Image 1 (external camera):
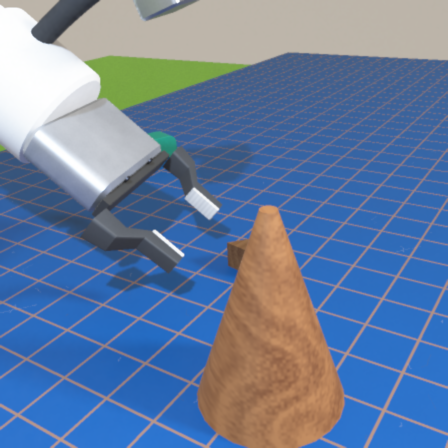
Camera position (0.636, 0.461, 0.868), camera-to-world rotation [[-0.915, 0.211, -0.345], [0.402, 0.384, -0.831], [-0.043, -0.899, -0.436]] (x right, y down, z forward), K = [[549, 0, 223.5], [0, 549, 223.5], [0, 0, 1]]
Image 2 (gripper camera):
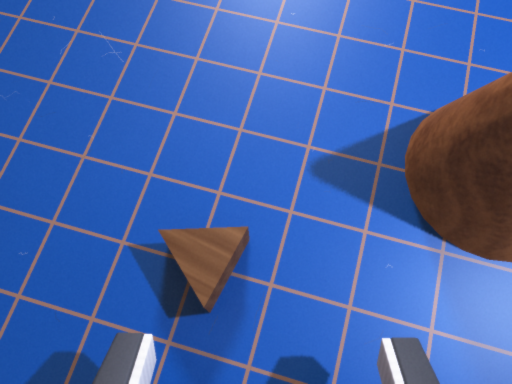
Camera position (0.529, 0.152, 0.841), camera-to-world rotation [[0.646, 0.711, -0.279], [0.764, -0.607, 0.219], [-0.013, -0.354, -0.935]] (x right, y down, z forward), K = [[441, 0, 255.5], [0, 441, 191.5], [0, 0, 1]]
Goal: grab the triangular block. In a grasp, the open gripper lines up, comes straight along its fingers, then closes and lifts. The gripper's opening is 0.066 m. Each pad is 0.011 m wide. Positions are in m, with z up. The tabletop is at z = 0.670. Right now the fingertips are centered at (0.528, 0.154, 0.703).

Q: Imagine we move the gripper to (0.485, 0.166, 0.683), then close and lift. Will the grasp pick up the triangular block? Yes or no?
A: Yes

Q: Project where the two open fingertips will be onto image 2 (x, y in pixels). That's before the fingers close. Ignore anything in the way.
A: (126, 233) and (304, 236)

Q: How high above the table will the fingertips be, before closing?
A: 0.013 m

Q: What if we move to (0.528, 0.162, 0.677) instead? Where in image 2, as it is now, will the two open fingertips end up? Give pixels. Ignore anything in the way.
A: (190, 332) and (376, 336)

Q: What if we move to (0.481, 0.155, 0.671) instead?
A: (106, 252) and (273, 254)

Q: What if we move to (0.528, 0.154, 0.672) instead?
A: (174, 348) and (357, 352)
